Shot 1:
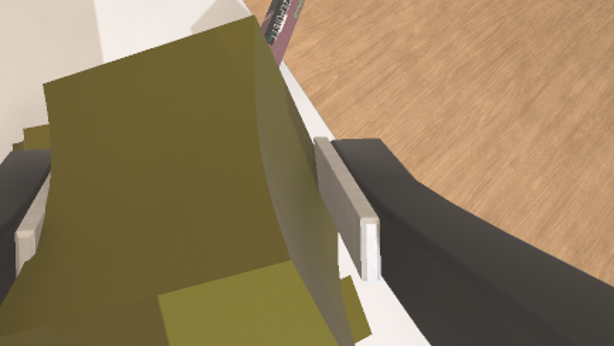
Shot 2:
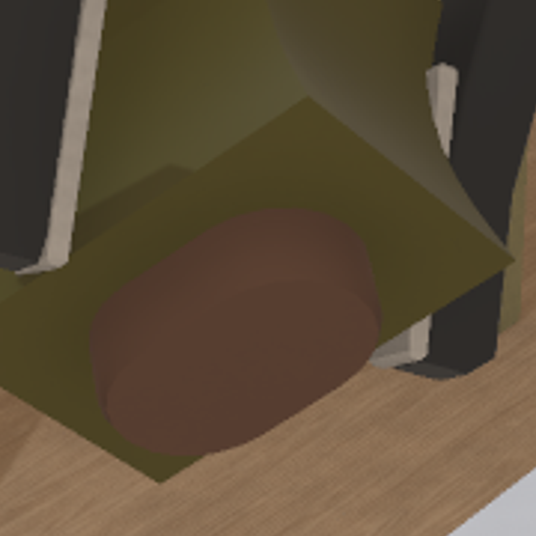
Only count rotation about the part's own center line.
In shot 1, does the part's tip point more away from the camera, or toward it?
away
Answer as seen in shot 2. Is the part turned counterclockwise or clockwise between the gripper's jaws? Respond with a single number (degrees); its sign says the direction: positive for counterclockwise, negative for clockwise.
-21
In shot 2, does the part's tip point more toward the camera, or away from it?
toward
